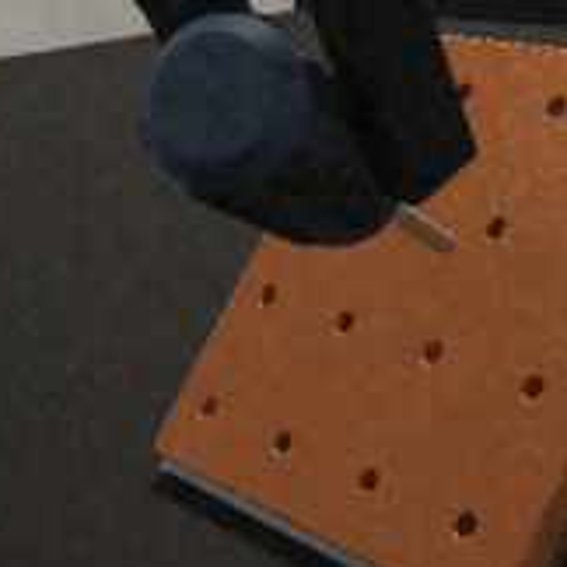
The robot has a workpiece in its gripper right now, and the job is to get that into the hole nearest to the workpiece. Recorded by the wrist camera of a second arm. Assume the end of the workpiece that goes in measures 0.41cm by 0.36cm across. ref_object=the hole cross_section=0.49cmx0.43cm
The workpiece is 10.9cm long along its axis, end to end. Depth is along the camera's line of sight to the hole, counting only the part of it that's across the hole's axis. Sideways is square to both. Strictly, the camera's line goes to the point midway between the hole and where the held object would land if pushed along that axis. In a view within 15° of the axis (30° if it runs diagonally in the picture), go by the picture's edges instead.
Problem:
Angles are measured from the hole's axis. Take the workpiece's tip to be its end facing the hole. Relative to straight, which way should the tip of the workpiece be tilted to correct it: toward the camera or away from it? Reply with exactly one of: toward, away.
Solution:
toward
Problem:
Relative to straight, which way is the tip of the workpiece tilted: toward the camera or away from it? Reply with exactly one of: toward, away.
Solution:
away
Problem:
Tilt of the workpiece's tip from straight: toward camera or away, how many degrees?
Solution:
Away, 31°
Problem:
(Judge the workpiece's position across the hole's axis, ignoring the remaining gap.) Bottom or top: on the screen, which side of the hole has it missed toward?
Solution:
bottom
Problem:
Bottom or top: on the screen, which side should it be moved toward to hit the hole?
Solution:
top
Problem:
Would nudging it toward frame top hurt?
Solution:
No
